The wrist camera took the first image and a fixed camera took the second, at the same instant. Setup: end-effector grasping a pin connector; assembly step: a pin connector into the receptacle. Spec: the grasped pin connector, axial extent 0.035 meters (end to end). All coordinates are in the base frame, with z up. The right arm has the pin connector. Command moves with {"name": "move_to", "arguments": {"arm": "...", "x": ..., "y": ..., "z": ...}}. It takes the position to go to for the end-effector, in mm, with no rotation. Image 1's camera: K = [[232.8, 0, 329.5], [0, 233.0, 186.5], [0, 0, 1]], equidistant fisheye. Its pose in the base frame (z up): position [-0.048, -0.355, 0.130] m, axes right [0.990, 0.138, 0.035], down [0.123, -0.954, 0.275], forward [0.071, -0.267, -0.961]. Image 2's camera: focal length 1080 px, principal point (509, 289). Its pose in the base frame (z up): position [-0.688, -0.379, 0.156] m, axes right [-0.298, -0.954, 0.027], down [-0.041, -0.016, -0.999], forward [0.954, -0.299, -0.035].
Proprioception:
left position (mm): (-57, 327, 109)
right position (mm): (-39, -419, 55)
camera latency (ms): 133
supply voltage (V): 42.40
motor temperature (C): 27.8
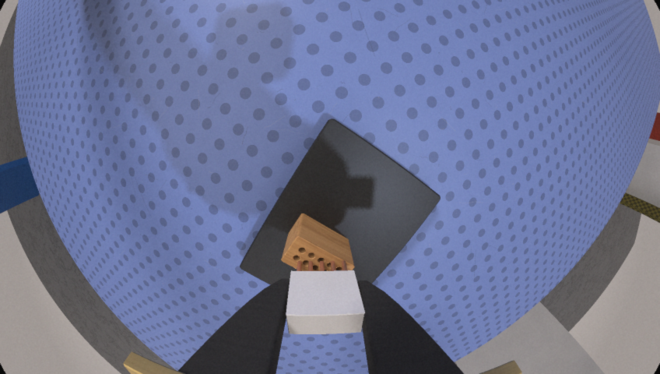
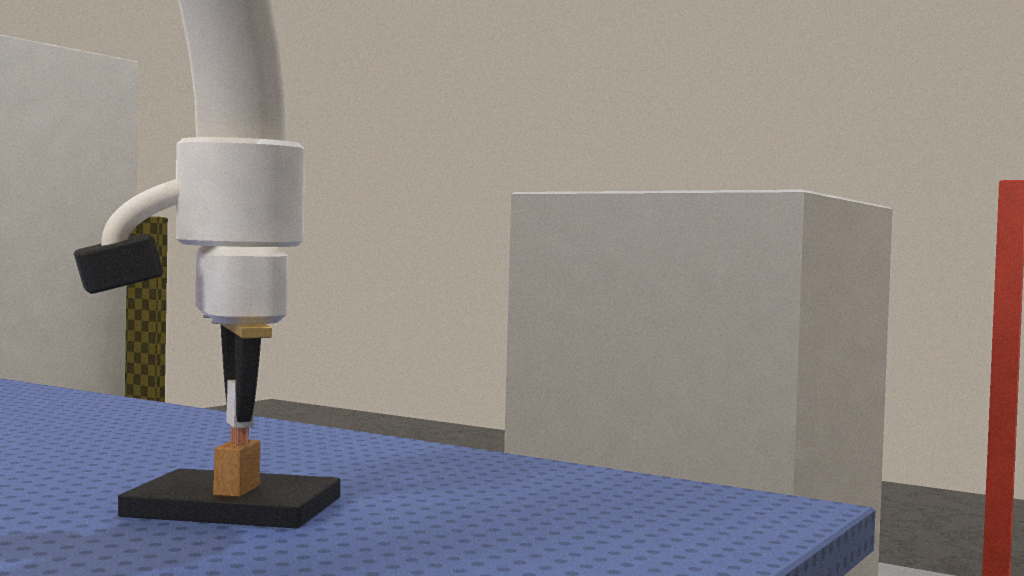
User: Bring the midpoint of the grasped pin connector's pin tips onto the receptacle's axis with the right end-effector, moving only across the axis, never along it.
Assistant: {"name": "move_to", "arguments": {"arm": "right", "x": -41, "y": -418, "z": 55}}
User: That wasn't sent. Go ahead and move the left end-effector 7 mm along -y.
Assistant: {"name": "move_to", "arguments": {"arm": "left", "x": -57, "y": 320, "z": 109}}
